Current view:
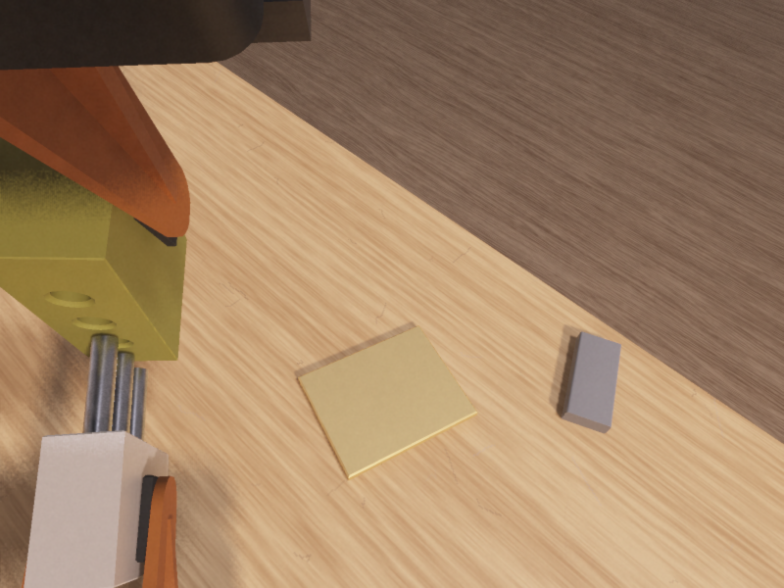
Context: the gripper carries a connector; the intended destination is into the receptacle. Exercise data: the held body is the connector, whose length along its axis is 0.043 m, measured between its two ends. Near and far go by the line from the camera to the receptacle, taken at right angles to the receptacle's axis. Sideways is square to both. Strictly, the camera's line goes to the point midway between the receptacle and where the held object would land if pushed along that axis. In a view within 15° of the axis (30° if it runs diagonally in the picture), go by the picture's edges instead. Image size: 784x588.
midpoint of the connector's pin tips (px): [122, 356]
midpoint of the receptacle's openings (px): [94, 323]
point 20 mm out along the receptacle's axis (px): [79, 435]
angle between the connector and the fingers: 1.9 degrees
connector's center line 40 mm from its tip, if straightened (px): [99, 562]
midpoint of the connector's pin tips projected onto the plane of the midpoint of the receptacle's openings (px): [123, 352]
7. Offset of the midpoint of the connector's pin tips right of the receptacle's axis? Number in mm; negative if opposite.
6
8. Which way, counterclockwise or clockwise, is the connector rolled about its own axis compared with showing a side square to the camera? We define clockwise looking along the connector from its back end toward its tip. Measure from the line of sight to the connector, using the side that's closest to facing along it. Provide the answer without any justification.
counterclockwise
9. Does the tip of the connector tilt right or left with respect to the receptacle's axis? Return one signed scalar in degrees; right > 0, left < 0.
-1.8
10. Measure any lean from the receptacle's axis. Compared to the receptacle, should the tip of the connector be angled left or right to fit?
Right.
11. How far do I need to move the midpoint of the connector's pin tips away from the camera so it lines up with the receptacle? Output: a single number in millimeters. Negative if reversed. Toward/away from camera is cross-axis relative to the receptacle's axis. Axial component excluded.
-18
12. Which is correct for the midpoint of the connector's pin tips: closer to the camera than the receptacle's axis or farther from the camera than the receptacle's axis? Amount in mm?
farther, 18 mm
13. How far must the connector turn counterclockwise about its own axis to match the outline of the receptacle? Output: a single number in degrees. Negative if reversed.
0.1
